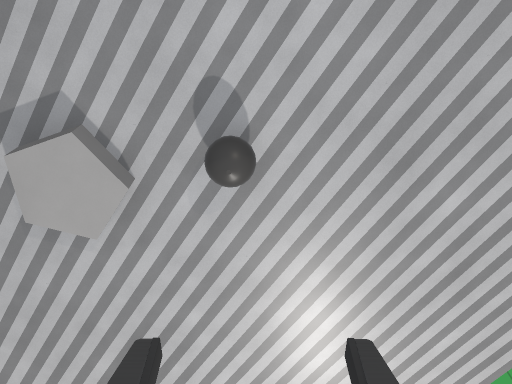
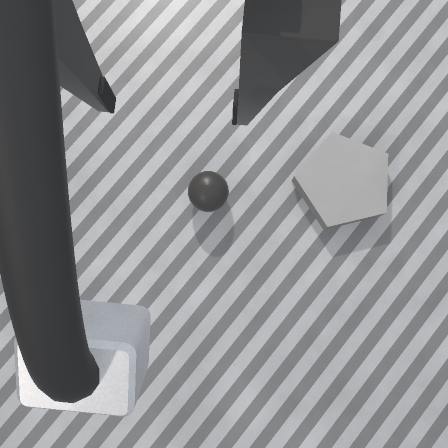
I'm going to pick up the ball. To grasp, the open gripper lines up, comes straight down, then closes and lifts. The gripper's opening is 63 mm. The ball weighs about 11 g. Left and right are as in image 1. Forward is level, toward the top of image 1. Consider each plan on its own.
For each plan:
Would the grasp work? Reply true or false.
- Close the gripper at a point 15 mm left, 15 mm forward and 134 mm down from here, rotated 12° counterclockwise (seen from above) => true
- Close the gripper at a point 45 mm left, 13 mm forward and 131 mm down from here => false
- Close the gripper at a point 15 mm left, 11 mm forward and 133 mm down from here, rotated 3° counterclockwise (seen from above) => true
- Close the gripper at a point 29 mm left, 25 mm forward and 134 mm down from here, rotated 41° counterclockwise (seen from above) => false
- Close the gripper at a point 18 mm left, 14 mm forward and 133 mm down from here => true
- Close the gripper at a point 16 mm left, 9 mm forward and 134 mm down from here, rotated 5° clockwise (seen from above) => true
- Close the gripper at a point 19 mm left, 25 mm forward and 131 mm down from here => false
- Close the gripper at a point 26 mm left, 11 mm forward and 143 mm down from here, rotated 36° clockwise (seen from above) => true
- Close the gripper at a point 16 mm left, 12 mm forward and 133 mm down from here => true
